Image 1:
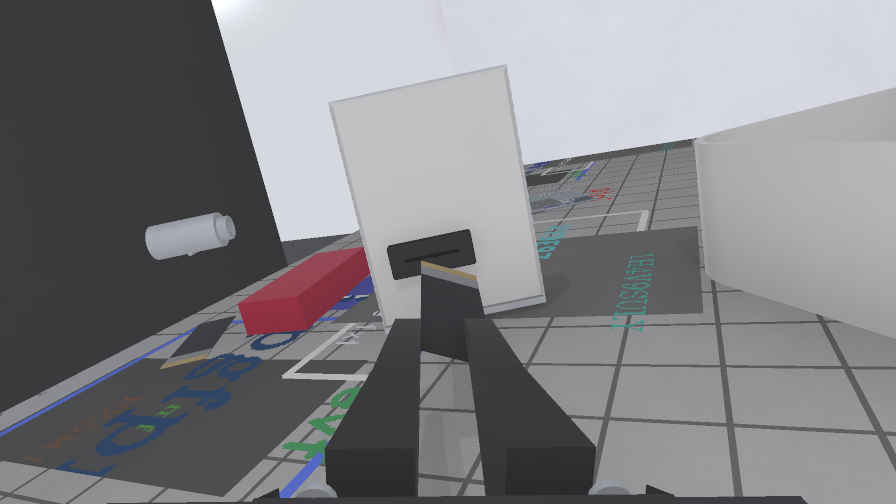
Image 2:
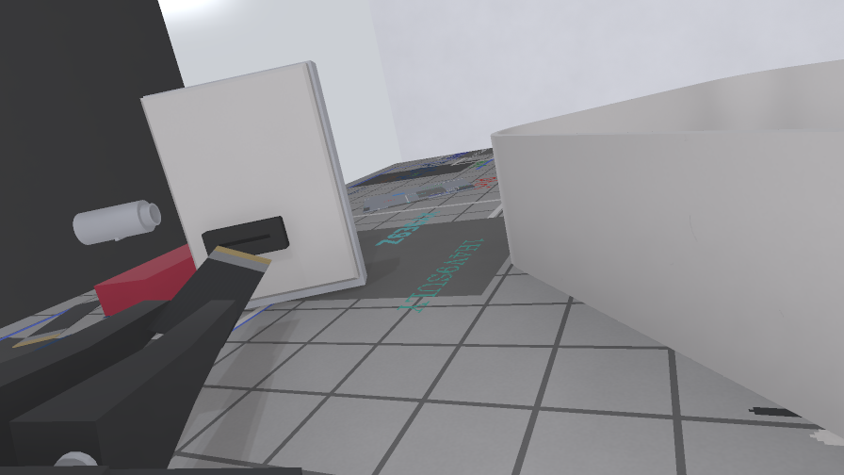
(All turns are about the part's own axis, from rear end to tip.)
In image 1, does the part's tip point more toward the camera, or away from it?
Away

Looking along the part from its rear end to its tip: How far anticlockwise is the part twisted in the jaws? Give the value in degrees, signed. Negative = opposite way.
-17
